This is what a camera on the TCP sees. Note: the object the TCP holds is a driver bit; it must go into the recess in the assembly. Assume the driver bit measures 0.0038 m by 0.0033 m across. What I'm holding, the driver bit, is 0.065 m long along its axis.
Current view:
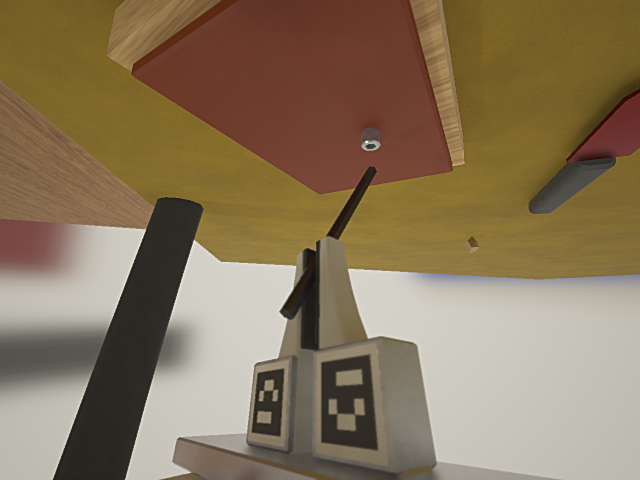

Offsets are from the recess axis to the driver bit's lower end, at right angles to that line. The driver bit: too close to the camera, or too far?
Too close

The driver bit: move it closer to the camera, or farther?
Farther

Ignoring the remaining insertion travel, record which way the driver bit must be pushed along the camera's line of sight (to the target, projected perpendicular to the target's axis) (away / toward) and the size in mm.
Away, 1.2 mm

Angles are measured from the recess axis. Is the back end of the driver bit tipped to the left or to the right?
left

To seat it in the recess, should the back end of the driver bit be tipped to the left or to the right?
right

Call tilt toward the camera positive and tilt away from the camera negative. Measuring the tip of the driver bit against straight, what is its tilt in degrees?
-38°
